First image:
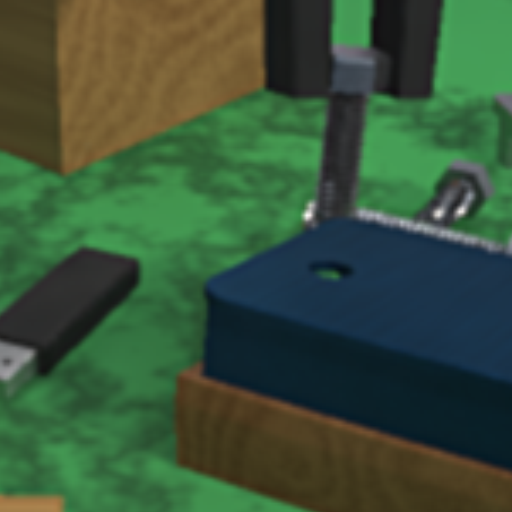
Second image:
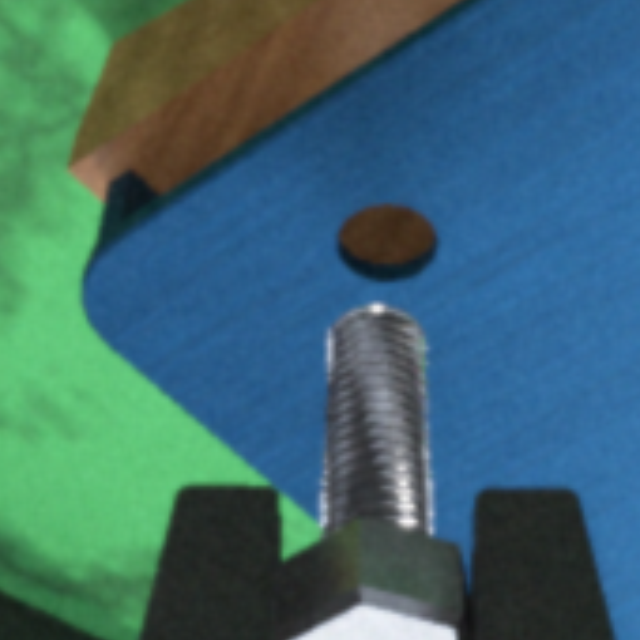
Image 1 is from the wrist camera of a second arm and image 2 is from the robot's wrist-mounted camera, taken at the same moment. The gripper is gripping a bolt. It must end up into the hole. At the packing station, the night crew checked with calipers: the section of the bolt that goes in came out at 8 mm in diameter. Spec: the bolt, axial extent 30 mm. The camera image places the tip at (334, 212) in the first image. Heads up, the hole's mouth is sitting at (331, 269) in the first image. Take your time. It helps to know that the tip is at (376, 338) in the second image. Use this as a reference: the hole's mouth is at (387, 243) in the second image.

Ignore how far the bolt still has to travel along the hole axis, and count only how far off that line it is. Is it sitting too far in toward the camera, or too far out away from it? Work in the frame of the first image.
Too far in toward the camera

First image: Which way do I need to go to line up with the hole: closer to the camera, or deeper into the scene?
Deeper into the scene.

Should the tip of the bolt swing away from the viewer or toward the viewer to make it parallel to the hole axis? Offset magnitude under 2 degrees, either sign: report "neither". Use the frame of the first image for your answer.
neither

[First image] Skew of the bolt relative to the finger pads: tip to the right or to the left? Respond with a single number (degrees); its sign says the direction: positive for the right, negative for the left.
0

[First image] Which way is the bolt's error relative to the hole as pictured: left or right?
Left

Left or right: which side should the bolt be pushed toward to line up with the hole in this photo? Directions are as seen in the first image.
right
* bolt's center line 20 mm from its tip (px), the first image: (346, 106)
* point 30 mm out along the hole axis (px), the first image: (349, 112)
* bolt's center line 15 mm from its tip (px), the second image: (376, 485)
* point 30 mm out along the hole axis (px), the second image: (389, 526)
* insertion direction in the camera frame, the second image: [0.00, -0.51, 0.86]
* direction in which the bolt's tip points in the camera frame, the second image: [0.00, -0.51, 0.86]
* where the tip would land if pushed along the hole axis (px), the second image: (377, 246)
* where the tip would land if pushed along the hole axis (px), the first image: (327, 269)
